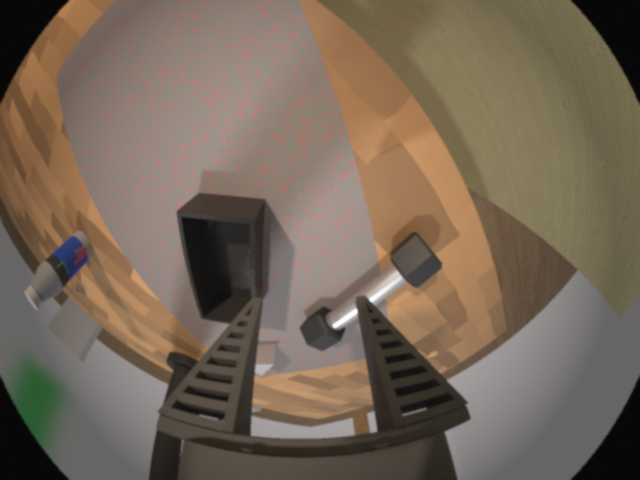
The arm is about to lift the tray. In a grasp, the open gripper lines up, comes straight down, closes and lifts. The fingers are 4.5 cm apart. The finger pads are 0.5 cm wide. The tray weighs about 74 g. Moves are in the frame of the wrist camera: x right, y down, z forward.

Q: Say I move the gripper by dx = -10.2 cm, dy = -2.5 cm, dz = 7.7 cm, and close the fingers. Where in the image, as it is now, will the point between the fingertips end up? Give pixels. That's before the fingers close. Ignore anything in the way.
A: (201, 244)

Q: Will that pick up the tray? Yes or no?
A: Yes
